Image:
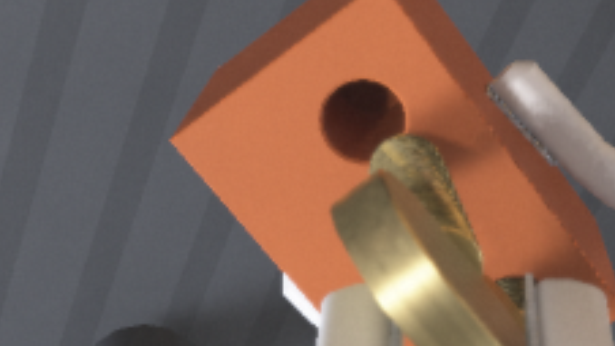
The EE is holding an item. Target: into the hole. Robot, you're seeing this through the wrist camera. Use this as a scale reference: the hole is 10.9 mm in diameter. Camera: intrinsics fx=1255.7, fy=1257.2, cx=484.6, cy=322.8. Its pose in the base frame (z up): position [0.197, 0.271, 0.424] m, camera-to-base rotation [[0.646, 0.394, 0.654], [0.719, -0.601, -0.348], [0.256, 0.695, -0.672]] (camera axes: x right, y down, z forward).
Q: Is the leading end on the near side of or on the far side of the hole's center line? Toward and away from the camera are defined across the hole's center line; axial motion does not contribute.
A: Far side

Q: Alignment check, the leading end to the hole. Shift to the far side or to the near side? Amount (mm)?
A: 4.8 mm to the near side

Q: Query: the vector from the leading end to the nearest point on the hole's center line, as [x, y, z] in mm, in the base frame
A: [-7.1, 0.0, -3.1]

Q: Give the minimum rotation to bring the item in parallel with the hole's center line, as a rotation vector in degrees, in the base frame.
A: [4, -5, 2]

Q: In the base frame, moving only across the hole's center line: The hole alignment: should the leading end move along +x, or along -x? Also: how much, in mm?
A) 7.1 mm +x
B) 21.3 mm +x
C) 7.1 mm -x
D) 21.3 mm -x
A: C

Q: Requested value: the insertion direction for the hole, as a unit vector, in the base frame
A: [0.40, -0.09, -0.91]
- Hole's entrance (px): [364, 121]
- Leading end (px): [406, 168]
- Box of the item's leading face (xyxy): [369, 133, 442, 203]
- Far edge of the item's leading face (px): [401, 203]
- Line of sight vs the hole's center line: 16°
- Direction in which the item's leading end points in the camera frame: [-0.16, -0.42, 0.90]
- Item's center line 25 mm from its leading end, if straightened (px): [401, 237]
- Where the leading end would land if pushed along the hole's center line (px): [406, 162]
